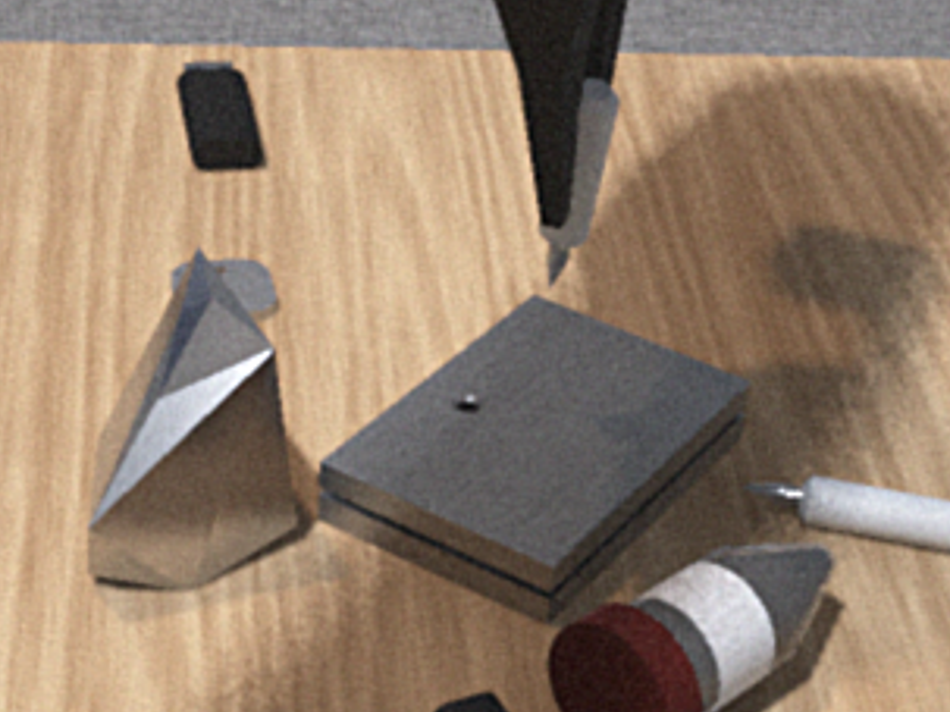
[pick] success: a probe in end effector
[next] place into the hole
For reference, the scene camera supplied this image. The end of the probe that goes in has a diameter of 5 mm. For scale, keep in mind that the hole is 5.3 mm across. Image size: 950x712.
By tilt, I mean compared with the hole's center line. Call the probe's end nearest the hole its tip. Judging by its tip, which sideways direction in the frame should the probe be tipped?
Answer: Right
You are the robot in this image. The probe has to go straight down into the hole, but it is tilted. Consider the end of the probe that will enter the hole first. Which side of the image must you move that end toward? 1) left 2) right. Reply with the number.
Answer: 2
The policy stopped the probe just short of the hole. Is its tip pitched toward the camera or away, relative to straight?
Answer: Its tip is pitched away from the camera.
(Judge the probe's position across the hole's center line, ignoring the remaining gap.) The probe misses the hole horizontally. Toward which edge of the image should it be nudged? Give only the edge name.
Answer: left
